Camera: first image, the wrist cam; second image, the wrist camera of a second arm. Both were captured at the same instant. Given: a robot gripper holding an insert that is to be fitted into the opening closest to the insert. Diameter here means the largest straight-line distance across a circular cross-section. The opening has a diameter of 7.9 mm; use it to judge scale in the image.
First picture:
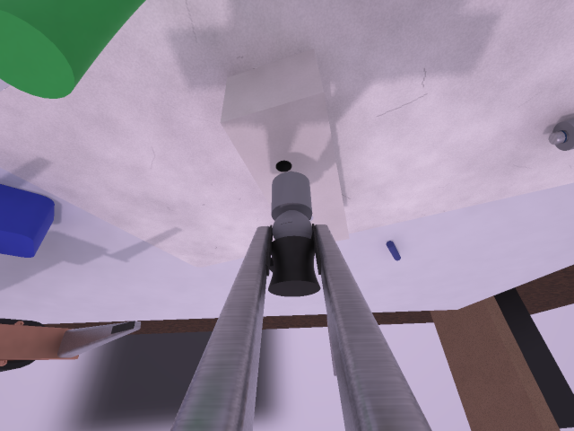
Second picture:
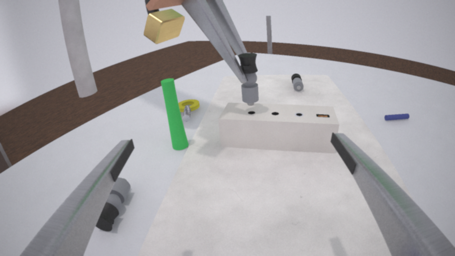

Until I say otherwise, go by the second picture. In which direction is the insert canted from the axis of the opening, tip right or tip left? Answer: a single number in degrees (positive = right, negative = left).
1
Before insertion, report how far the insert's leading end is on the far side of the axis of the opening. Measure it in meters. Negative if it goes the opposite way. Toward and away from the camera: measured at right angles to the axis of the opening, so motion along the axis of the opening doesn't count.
0.003
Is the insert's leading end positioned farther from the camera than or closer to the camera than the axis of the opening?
Farther
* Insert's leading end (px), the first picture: (290, 176)
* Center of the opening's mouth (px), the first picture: (283, 166)
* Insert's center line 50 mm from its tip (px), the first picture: (294, 283)
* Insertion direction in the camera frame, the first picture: [-0.05, -0.83, 0.55]
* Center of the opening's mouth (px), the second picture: (251, 112)
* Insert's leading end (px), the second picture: (250, 104)
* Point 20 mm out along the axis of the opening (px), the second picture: (250, 94)
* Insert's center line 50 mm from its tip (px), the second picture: (247, 57)
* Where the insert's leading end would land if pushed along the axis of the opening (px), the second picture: (251, 111)
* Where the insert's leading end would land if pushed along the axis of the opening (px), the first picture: (289, 163)
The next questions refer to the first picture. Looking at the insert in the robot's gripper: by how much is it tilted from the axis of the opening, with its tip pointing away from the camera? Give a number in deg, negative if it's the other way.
0
